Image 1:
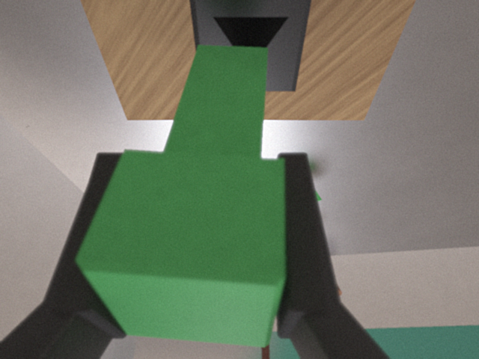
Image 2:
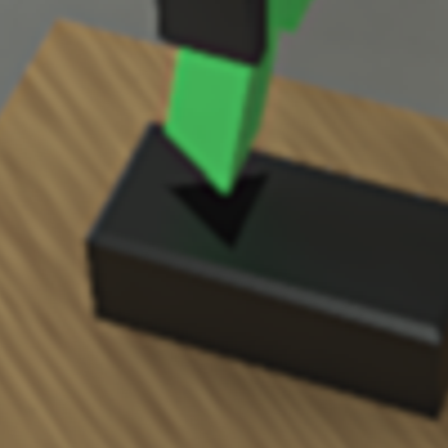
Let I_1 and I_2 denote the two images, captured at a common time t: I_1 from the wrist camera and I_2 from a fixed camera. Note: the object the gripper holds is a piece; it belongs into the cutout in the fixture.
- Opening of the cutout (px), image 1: [250, 36]
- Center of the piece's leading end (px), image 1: [233, 64]
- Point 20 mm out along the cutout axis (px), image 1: [251, 78]
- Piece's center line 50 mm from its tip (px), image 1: [211, 185]
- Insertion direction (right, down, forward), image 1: [0.00, -0.83, 0.55]
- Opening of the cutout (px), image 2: [222, 203]
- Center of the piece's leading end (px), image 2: [217, 150]
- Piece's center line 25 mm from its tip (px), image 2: [232, 69]
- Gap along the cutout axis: 10 mm
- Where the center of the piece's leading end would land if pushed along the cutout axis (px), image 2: [219, 181]
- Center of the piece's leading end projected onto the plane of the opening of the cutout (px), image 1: [233, 44]

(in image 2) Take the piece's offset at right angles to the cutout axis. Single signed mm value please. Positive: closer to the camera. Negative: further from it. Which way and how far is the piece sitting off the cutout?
-6

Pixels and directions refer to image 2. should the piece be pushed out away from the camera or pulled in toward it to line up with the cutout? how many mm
pulled in toward the camera, 6 mm

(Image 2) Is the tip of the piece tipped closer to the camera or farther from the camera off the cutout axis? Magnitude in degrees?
Closer, 1°
